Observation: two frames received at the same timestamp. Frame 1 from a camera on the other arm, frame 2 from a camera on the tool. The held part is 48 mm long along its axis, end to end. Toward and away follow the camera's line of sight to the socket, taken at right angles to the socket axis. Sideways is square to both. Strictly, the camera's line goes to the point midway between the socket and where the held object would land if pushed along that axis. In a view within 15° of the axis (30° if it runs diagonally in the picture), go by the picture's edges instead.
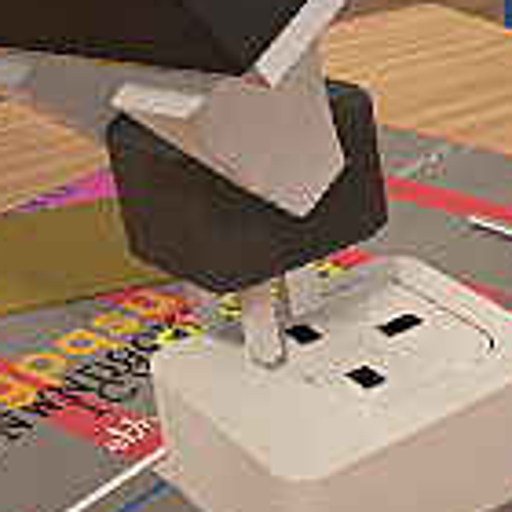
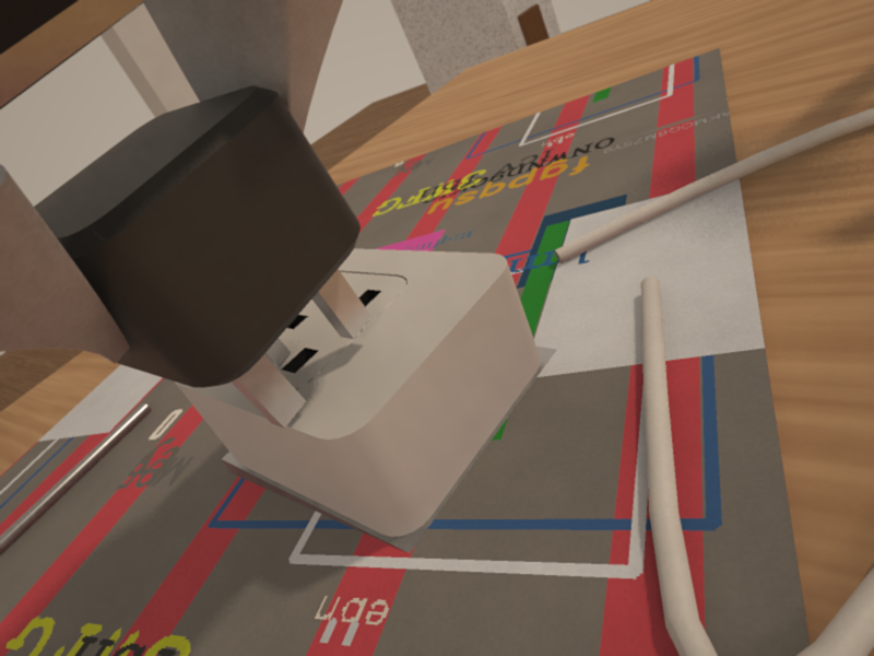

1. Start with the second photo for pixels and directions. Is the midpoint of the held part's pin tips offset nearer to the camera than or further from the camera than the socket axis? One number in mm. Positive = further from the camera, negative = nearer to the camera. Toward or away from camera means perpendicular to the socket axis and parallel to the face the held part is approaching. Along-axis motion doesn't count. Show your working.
The second photo: tip at (296, 363), socket at (308, 323)
The first photo: tip at (274, 324), socket at (371, 338)
Let g be the gap along the axis, d the offset away from the second photo's camera, and s the offset to the right in the second photo
s ≈ -6.6 mm
In the second photo it looks -5.7 mm out along the axis: 0.9 g + 0.43 d + 0.01 s = -5.7
In the first photo it looks -19.8 mm across the axis (right is positive): 0.99 d + 0.15 s = -19.8
Solving: g = 2.8 mm, d = -19.0 mm
Answer: -19.0
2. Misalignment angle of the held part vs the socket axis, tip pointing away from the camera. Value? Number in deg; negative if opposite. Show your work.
If it were straight, the held part would be seen about 62° from end-on
It's seen about 59° from end-on
Its tail end leans 62 - 59 = 3° nearer to the camera, so its tip points further from the camera
Answer: 3
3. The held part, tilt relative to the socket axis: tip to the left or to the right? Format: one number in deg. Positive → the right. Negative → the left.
7
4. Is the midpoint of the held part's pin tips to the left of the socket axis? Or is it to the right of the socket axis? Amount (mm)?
Left, 6.6 mm
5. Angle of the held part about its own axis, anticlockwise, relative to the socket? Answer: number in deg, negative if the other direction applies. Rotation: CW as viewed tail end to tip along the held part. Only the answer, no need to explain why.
1
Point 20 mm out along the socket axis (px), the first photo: (364, 252)
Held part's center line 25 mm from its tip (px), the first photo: (253, 212)
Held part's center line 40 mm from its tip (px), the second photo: (159, 204)
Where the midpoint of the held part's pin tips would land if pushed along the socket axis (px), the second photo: (302, 373)
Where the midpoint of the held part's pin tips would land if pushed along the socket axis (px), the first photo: (275, 336)
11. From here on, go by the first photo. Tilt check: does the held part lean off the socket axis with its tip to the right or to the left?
Right
